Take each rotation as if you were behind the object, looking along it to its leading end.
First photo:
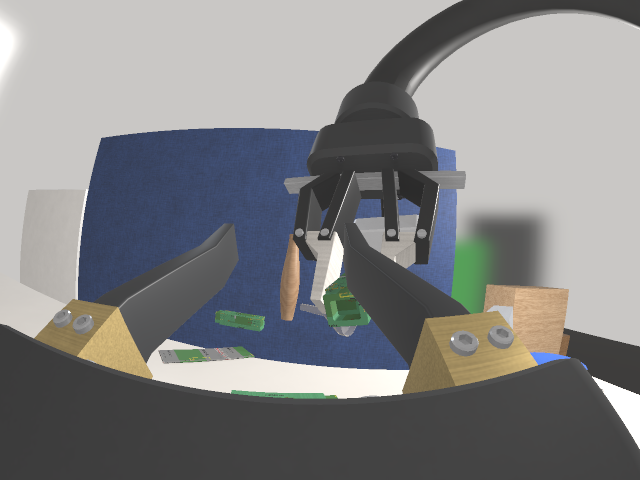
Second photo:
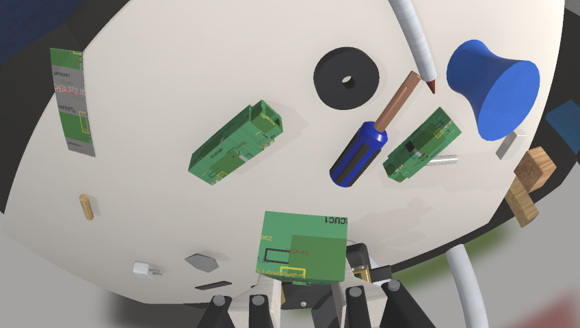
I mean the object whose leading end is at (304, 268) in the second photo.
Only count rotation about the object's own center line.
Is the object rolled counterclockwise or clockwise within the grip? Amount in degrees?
clockwise, 10°
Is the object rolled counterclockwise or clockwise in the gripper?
clockwise
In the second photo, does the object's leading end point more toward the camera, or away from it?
away
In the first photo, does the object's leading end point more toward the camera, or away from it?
toward
